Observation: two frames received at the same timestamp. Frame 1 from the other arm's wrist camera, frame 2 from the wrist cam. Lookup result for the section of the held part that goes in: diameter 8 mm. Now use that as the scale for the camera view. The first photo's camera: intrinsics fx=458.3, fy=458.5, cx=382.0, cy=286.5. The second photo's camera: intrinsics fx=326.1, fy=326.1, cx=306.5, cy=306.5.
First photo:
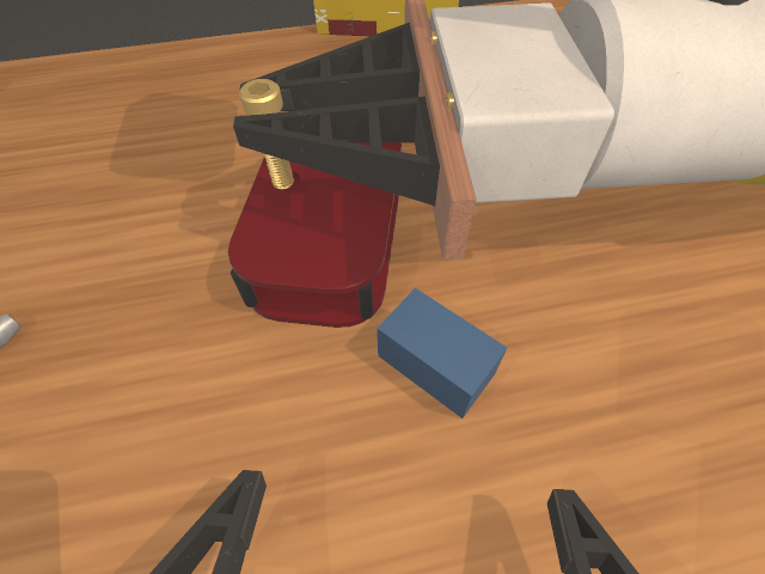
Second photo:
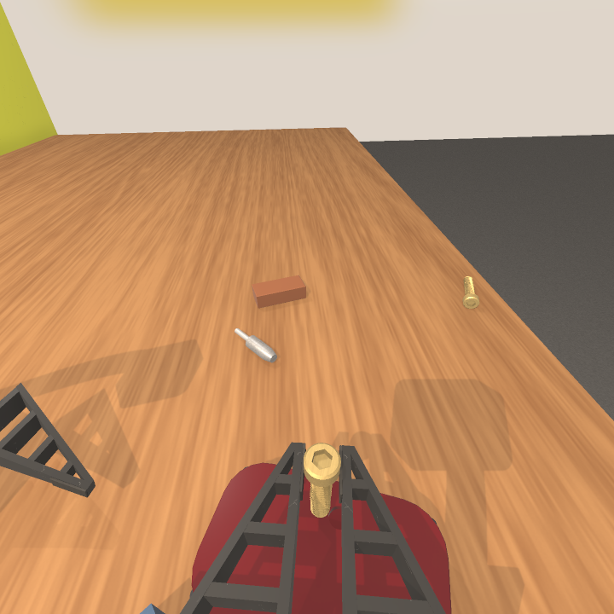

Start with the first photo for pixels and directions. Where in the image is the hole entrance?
(290, 178)
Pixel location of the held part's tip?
(283, 182)
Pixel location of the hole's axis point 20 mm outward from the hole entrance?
(280, 136)
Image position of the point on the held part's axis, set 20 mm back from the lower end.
(271, 137)
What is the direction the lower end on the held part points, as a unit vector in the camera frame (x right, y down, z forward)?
[0.02, 0.57, 0.82]
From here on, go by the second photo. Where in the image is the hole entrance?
(339, 517)
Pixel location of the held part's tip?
(320, 507)
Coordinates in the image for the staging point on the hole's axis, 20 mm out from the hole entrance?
(341, 496)
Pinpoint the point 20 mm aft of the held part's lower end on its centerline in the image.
(321, 484)
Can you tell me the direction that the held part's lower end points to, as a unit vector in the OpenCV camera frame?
[0.01, 0.79, 0.61]
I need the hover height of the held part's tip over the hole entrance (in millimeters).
5.3
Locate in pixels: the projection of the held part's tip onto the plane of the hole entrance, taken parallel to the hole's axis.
(319, 512)
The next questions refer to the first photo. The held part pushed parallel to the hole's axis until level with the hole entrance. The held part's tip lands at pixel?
(285, 192)
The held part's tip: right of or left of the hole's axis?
left
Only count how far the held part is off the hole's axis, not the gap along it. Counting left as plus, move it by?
-2.9 mm
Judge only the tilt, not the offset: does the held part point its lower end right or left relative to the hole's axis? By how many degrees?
0°
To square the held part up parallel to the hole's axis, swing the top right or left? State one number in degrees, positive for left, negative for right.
0
